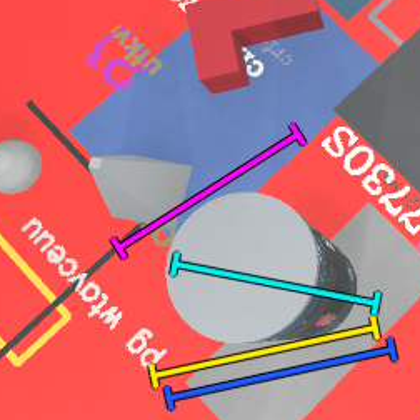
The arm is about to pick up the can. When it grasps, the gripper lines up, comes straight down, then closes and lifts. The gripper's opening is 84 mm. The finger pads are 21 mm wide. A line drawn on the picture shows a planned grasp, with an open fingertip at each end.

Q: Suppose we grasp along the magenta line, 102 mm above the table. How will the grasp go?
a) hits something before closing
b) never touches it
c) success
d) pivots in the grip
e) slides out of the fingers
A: b
